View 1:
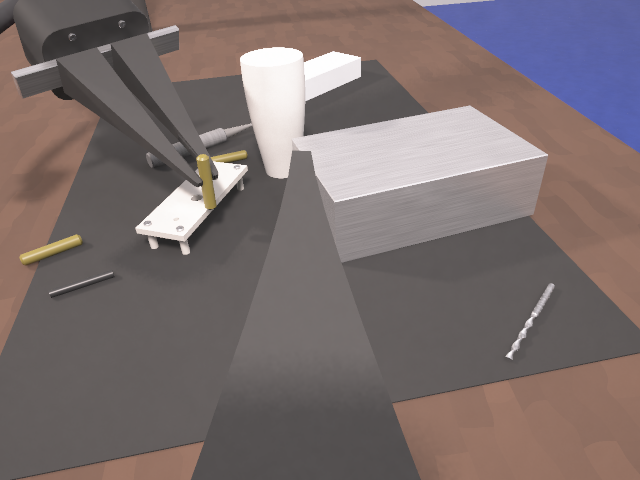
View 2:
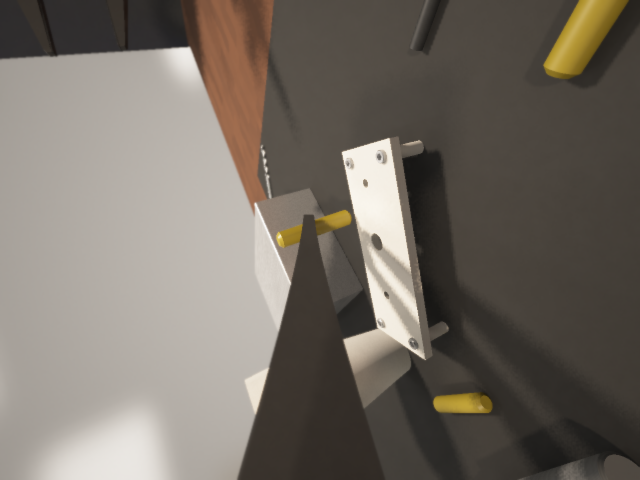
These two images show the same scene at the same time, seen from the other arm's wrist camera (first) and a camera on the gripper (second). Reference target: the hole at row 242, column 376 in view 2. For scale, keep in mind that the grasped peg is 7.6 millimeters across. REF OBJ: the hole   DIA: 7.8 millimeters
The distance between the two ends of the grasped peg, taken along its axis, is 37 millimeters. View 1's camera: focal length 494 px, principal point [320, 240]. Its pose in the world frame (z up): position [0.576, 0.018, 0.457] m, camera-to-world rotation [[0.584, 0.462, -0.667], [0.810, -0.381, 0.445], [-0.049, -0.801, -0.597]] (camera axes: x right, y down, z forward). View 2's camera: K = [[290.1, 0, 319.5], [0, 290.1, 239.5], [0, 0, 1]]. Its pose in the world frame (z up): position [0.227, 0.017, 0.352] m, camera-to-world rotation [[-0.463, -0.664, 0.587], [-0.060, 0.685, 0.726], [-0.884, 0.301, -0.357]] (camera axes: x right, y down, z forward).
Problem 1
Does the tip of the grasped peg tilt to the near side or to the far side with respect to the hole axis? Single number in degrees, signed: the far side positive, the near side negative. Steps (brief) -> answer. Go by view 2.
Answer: If it were straight, the grasped peg would be seen about 62° from end-on
It's seen about 64° from end-on
Its tail end leans 64 - 62 = 2° to the far side, so its tip points to the near side
Final answer: -2

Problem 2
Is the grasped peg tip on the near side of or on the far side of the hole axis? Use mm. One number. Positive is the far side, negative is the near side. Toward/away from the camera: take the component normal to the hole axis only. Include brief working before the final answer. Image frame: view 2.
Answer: View 2: tip at [348, 216], hole at [376, 242]
View 1: tip at [210, 207], hole at [196, 197]
Let g be the gap along the axis, d the offset away from view 2's camera, and s the offset downward in view 2
s ≈ -15.5 mm
In view 2 it looks 7.9 mm out along the axis: 0.86 g + 0.52 d + 0.04 s = 7.9
In view 1 it looks 7.3 mm across the axis (right is positive): 0.94 d + 0.35 s = 7.3
Solving: g = 1.7 mm, d = 13.5 mm
Final answer: 13.5

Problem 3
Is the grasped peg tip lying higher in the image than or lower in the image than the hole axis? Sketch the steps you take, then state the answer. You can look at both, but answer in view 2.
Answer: Tip at [348, 216], hole at [376, 242]
Gap along the axis ≈ 1.7 mm
Pushed straight in, it lands at [351, 215]
Its miss has a component of 33.1 px toward the top of the picture
Scale that way ≈ 2.13 px/mm
Offset = 33.1 / 2.13 = 15.5 mm
Final answer: Higher
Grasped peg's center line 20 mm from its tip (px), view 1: [206, 180]
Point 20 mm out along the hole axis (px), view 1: [190, 171]
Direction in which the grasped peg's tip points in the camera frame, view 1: [0.01, 0.81, 0.58]
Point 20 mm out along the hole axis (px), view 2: [337, 256]
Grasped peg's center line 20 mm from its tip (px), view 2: [312, 229]
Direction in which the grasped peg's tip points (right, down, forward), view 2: [0.89, -0.32, 0.32]
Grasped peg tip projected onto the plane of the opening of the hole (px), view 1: [211, 210]
